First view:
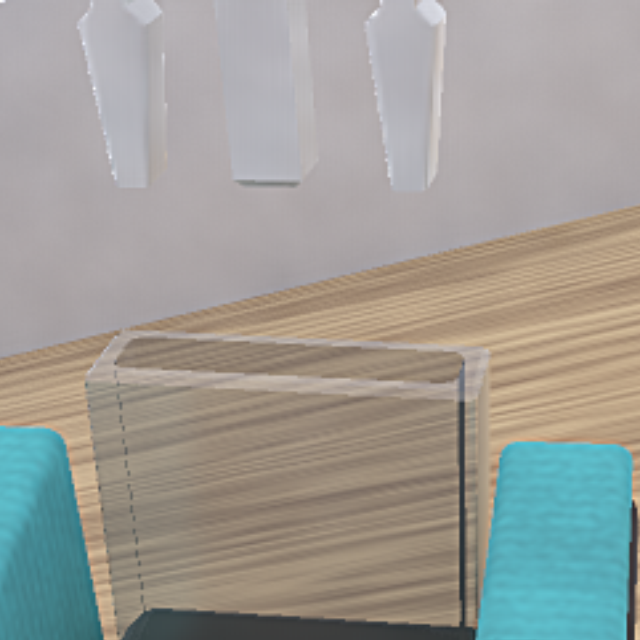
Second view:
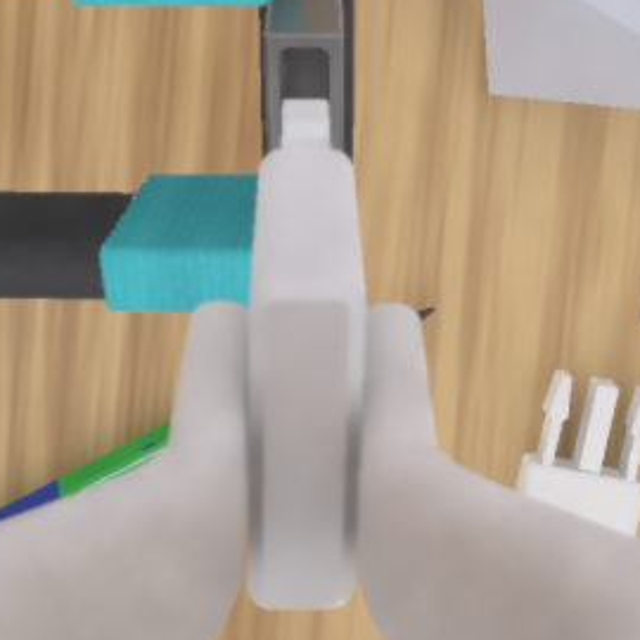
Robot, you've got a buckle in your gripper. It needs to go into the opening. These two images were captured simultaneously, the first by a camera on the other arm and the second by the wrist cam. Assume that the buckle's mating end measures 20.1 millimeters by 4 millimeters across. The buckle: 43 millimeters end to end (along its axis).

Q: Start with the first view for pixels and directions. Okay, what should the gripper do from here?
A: It's lined up and straight, so guide it straight in.
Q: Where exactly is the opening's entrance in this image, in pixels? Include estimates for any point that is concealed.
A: [289, 359]
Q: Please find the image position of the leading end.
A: [276, 178]
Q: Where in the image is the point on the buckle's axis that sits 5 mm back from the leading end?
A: [268, 89]
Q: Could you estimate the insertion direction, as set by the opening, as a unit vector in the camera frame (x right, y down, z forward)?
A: [0.00, 0.83, 0.56]
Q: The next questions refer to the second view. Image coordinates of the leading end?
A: [303, 192]
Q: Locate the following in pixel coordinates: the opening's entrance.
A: [304, 147]
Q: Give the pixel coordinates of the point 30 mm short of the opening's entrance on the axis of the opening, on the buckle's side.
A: [300, 293]
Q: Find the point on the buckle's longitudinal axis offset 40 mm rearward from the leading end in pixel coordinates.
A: [304, 429]
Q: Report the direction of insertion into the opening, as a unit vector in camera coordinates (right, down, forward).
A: [-0.07, -0.36, 0.93]
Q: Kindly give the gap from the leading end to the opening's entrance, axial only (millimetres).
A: 11.0 mm
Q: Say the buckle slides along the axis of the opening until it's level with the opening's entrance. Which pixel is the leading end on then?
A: [304, 146]
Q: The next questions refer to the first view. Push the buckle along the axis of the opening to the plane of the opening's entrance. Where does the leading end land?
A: [288, 359]
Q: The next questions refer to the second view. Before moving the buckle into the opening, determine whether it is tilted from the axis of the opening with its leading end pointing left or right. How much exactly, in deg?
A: Left, 1 deg
